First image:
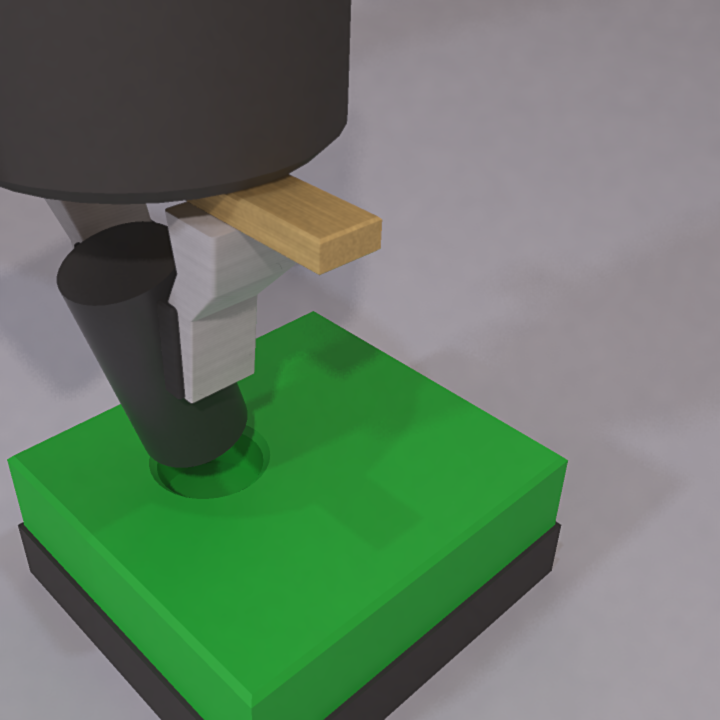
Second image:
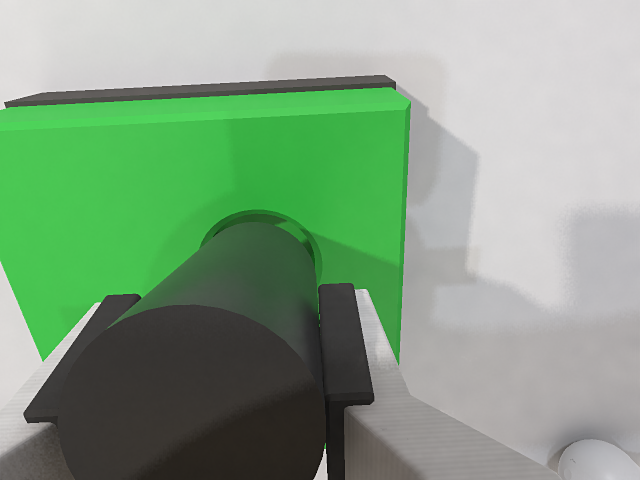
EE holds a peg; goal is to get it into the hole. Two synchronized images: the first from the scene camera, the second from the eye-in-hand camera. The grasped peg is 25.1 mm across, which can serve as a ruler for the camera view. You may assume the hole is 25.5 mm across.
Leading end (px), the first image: [195, 424]
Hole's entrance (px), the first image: [210, 456]
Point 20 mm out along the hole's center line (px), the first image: [203, 390]
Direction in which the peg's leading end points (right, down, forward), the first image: [0.17, 0.69, 0.70]
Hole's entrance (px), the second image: [260, 267]
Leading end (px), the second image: [255, 282]
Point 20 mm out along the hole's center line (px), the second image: [251, 319]
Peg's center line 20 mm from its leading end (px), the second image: [240, 318]
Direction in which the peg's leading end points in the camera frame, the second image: [-0.03, -0.19, 0.98]
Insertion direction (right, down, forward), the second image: [-0.03, -0.44, 0.90]
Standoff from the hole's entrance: 11.6 mm
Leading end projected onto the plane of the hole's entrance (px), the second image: [260, 255]
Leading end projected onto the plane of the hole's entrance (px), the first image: [198, 462]
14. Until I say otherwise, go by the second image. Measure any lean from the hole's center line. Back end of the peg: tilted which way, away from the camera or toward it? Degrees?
Toward the camera, 15°
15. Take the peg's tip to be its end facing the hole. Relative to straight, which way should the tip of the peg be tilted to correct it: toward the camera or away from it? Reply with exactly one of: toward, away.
toward
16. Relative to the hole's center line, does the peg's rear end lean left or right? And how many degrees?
Left, 4°
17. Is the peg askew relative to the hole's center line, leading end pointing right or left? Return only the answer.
Right
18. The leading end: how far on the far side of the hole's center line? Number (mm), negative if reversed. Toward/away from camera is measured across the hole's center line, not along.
-3.0
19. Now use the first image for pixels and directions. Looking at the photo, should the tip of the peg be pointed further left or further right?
It should be pointed further left.
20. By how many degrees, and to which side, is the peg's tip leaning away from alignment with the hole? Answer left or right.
13 degrees, right
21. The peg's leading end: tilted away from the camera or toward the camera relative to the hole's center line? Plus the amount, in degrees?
Away, 8°
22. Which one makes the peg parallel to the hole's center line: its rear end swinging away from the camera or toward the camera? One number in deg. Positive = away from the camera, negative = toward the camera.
8
